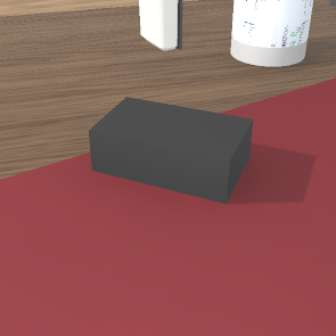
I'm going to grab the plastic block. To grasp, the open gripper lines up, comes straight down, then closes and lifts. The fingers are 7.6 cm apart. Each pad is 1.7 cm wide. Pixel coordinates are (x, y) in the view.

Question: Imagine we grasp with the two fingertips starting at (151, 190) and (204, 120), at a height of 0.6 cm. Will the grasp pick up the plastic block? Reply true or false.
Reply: true
